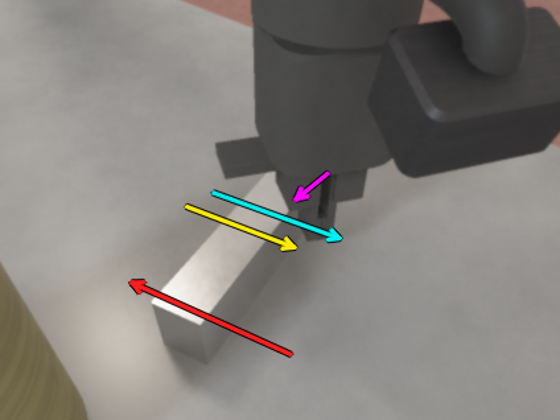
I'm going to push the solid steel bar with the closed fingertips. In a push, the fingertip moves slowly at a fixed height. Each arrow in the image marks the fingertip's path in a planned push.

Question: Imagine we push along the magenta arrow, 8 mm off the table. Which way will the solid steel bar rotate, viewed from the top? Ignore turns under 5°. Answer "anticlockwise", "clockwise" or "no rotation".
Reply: no rotation
